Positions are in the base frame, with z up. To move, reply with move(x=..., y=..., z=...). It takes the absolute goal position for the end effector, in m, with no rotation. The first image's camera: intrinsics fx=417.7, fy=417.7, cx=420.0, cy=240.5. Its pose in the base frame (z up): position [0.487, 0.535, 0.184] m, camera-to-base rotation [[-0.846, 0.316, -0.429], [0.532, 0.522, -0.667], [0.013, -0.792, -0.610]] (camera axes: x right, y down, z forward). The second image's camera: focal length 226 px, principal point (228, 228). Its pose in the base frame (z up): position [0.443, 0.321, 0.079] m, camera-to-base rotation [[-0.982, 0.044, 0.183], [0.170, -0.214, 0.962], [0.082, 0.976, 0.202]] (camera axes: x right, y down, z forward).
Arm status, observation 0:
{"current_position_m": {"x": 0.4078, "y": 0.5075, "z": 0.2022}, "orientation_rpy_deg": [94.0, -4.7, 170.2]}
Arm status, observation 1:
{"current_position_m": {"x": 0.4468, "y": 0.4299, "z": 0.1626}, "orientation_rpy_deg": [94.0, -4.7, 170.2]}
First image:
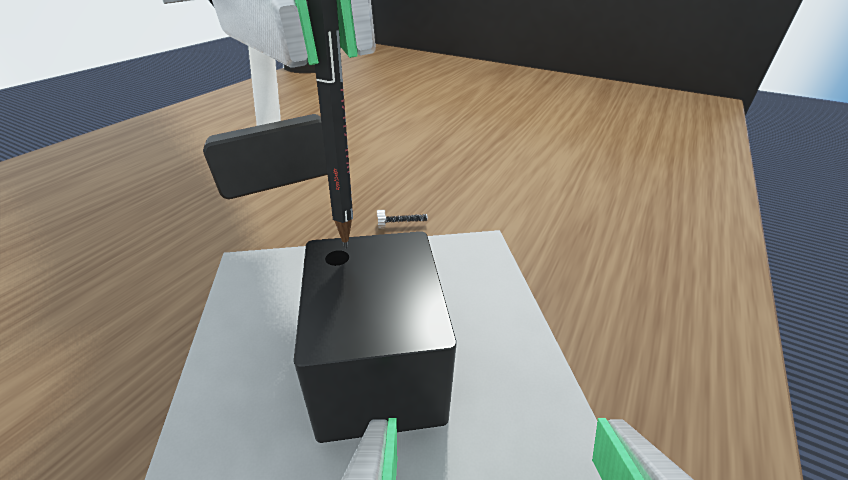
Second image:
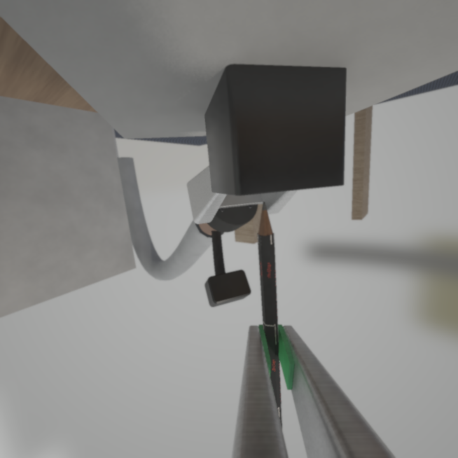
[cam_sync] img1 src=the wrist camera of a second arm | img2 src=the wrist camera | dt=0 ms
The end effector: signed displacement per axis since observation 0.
{"x": 0.0390, "y": -0.0776, "z": -0.0396}
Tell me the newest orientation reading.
[94.0, -4.7, 170.2]
